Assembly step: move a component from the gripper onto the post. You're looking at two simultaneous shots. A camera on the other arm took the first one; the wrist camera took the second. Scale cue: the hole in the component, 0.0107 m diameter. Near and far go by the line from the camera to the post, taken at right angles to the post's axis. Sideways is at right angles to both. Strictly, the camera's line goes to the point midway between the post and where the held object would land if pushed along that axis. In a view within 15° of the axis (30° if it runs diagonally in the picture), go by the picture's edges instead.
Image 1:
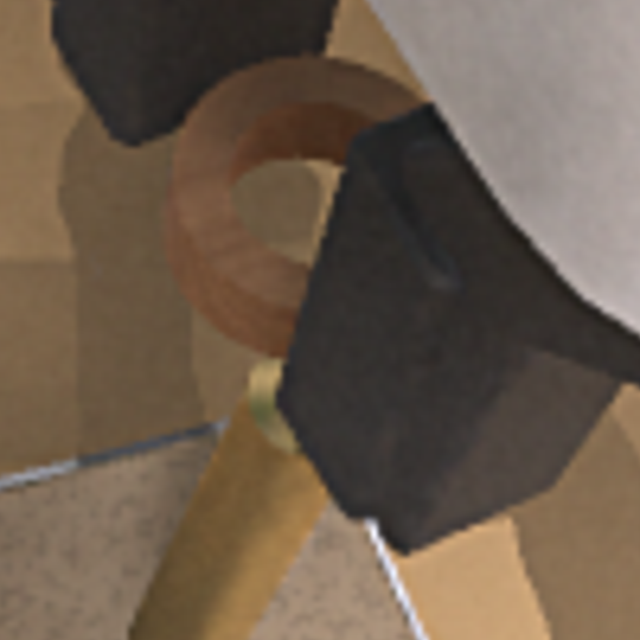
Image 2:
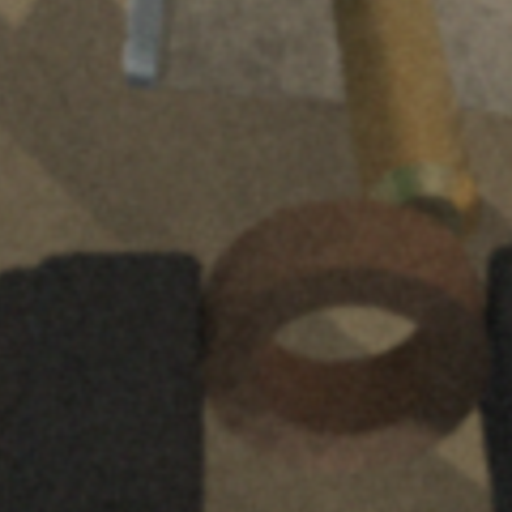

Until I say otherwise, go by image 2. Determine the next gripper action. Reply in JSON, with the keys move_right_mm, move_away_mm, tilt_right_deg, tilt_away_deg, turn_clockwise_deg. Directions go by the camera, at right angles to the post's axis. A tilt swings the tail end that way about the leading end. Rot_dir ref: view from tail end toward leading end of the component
{"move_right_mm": 6.0, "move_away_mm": 1.4, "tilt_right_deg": 2, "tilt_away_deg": -6, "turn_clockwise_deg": 0}
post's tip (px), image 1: (317, 390)
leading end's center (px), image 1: (306, 237)
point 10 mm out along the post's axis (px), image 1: (363, 303)
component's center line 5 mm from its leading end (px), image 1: (319, 191)
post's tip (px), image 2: (425, 225)
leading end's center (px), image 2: (341, 298)
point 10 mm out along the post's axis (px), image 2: (446, 328)
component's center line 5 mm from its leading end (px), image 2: (346, 360)
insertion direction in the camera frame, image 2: [-0.08, -0.41, 0.91]
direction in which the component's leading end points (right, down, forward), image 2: [-0.05, -0.51, 0.86]
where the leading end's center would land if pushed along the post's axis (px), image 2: (331, 223)
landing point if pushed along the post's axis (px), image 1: (274, 304)
